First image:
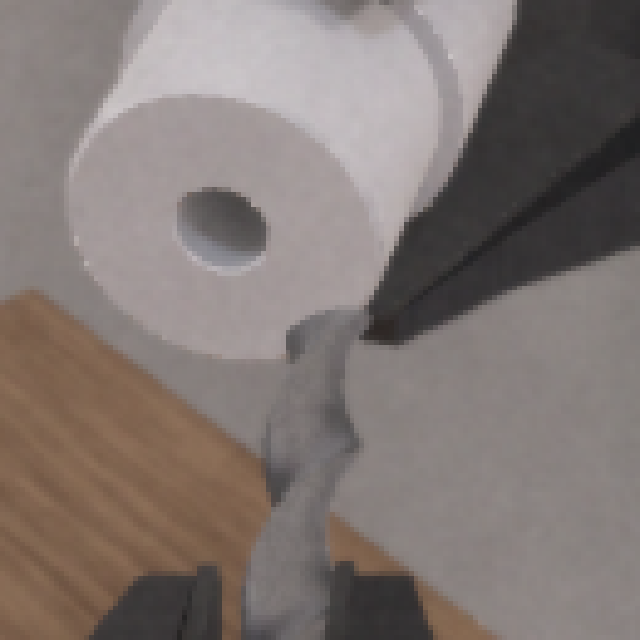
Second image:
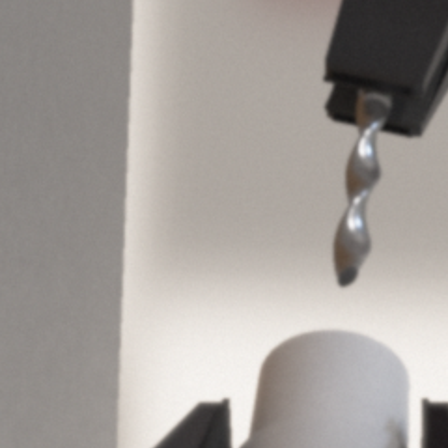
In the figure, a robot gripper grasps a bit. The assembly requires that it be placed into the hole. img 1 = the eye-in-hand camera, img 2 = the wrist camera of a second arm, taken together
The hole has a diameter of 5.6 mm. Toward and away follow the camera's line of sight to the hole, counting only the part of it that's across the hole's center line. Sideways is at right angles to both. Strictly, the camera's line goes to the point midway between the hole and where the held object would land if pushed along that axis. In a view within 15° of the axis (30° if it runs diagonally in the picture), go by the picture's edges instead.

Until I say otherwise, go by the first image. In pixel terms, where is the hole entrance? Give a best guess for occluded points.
(221, 230)
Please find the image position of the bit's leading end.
(327, 329)
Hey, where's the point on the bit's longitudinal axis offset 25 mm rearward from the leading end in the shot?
(293, 617)
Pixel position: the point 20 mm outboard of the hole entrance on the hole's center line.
(109, 443)
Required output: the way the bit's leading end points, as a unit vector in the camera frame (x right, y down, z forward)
[0.00, -0.41, 0.91]
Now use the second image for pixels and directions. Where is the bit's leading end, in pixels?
(347, 276)
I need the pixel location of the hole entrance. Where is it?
(334, 380)
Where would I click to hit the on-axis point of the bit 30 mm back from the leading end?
(373, 112)
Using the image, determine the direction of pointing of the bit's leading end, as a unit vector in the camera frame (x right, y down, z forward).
[-0.08, 0.74, -0.67]
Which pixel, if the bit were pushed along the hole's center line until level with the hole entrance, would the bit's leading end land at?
(343, 330)
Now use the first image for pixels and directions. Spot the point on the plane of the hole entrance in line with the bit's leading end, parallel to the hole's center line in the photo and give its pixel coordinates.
(371, 231)
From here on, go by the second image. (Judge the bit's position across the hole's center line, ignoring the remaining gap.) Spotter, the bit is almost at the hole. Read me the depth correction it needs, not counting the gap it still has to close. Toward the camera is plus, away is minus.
-9 mm
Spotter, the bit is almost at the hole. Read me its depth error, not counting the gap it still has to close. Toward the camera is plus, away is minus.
+9 mm
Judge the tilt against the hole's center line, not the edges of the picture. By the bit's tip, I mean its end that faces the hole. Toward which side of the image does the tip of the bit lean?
Left
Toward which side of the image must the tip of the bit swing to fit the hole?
Right
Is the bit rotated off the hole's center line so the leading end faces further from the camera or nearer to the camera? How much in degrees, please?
further, 12°
